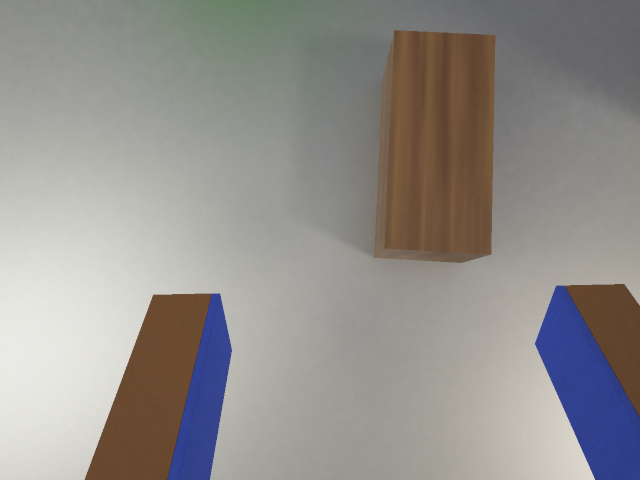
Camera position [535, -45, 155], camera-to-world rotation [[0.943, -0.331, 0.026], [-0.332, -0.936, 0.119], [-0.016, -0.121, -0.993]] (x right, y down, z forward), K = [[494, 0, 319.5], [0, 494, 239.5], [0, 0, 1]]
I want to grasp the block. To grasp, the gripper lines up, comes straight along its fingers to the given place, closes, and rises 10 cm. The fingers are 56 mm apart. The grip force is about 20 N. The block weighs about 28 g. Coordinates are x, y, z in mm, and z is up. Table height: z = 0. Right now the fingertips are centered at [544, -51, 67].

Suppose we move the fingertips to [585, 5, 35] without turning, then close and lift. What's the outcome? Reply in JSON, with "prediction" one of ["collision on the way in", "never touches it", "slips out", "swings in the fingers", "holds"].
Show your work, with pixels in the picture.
Open fingertips: [336, 52] and [556, 46]
Their height above the table: 35 mm
Way in: clear.
Between the pads: nothing. They close 2 mm to the side of it.
Answer: {"prediction": "never touches it"}

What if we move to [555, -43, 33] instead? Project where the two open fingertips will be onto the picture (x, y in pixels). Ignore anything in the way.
[288, 270] and [514, 265]

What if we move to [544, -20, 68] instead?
[172, 159] and [481, 151]

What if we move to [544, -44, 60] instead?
[223, 285] and [515, 278]
